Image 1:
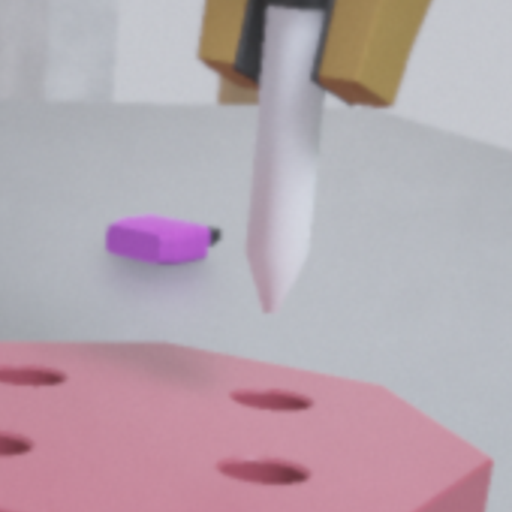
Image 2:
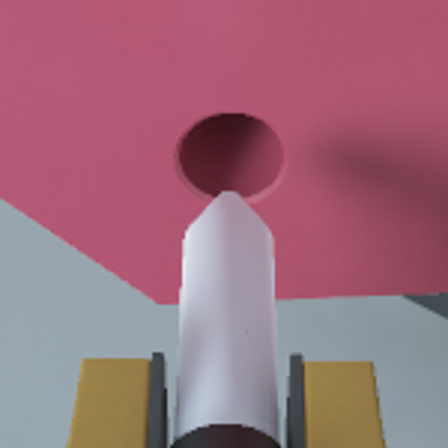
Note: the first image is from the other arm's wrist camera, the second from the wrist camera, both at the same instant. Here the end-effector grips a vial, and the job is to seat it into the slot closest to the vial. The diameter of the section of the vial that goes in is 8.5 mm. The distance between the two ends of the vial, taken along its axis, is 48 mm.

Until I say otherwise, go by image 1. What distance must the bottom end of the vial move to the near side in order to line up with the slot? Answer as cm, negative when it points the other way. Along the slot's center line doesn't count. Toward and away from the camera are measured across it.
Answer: -0.37
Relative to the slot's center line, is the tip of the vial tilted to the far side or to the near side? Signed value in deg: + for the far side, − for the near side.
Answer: 1
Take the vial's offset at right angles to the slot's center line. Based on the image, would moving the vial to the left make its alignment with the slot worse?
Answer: Yes
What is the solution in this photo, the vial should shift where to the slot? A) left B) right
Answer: B
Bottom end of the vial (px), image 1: [270, 311]
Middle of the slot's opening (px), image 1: [271, 399]
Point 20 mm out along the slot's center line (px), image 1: [288, 252]
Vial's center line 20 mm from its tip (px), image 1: [286, 155]
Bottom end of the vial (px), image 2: [229, 199]
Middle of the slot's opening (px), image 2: [231, 160]
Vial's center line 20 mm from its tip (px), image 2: [227, 328]
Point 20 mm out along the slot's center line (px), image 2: [230, 277]
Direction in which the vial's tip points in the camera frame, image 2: [0.03, -0.59, 0.81]
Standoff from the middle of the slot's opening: 1.27 cm
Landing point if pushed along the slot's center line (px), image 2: [229, 128]
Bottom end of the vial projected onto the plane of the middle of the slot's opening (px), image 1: [260, 404]
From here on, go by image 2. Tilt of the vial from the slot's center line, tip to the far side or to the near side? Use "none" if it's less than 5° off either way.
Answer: none
